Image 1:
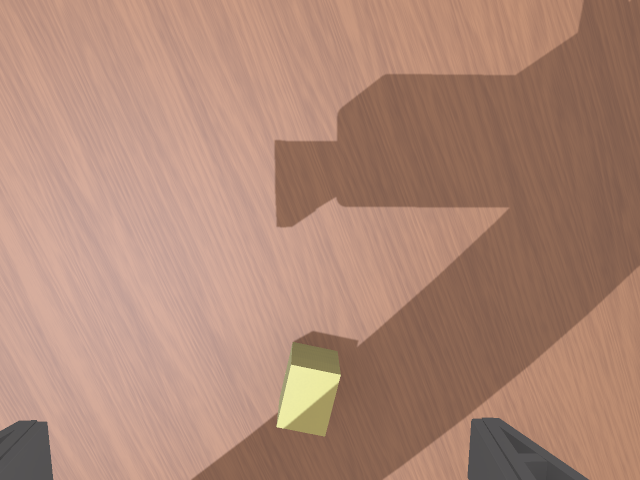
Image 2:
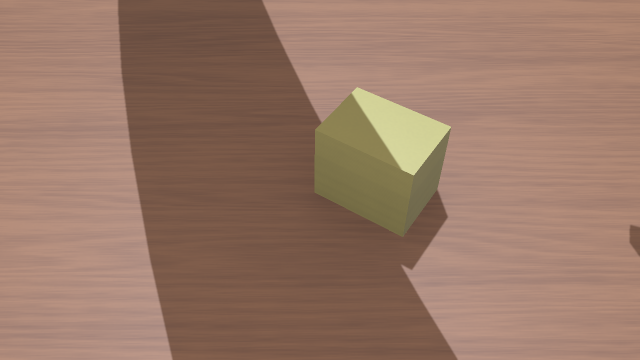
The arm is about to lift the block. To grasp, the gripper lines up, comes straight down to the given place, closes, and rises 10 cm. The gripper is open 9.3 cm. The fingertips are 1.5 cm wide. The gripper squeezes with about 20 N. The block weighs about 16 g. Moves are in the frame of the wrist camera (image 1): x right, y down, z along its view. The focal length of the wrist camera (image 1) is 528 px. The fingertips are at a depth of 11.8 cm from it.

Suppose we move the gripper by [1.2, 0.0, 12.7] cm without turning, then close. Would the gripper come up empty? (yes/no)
yes

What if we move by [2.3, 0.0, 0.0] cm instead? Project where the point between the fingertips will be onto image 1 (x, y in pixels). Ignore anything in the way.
[363, 449]
